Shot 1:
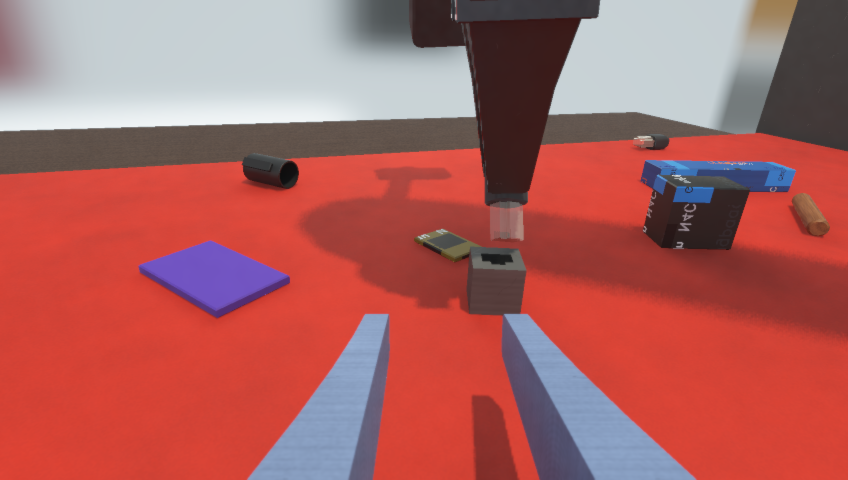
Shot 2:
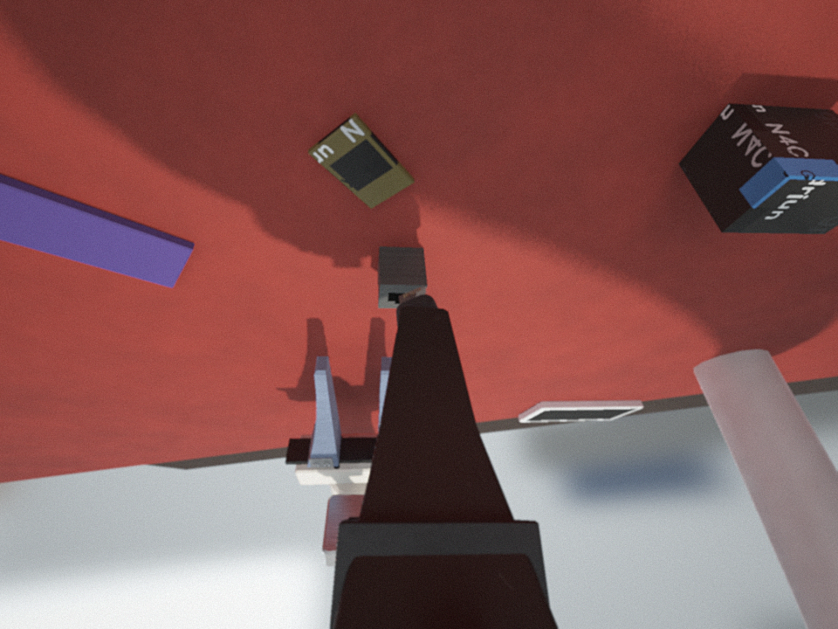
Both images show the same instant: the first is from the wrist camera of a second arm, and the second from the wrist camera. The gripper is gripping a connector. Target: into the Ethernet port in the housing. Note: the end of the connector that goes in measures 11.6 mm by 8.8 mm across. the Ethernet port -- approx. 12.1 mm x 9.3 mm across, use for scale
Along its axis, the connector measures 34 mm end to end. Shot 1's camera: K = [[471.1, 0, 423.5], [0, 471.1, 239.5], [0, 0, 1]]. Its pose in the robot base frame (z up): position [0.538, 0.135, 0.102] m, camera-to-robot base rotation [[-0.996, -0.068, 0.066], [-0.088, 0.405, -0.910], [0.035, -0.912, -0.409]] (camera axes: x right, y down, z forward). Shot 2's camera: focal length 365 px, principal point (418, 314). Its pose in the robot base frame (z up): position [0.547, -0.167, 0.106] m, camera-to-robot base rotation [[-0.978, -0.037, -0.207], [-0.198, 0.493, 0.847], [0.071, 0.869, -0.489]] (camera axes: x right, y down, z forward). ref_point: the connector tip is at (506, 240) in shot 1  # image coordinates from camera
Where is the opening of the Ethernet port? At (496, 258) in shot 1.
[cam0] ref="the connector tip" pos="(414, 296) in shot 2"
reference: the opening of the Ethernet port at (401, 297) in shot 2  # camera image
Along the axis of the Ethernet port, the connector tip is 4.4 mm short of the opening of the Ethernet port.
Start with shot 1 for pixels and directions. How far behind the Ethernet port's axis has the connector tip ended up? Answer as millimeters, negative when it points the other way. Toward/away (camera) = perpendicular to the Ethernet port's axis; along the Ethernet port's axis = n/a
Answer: 8.1

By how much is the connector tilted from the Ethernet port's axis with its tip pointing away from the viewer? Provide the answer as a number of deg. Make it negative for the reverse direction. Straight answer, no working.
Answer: -32.4

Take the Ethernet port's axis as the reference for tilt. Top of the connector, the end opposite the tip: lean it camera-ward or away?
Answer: Camera-ward

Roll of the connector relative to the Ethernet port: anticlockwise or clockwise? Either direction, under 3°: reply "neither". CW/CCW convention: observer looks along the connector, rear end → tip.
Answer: Anticlockwise

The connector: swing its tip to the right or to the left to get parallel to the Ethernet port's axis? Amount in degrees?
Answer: 7.4° left

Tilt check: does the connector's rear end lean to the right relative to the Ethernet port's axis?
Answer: No

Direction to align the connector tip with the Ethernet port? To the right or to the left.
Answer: Left

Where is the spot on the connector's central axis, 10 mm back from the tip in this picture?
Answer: (506, 216)

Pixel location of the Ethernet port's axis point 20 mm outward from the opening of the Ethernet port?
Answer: (502, 210)

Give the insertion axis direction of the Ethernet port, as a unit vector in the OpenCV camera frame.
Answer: [-0.04, 0.91, 0.41]

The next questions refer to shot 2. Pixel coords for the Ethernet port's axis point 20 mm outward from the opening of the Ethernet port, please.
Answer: (404, 338)

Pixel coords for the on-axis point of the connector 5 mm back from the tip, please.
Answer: (415, 301)

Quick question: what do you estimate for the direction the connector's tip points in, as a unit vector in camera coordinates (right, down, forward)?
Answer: [-0.10, -0.46, 0.88]

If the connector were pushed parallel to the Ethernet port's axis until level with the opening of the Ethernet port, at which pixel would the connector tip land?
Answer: (414, 288)

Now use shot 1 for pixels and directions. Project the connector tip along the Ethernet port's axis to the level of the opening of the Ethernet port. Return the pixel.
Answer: (505, 250)
